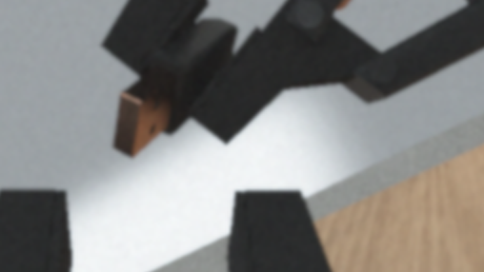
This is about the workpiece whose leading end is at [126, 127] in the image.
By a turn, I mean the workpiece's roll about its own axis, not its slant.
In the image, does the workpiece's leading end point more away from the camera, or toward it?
Toward

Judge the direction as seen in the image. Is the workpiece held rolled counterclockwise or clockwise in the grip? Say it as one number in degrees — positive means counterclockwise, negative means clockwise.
19
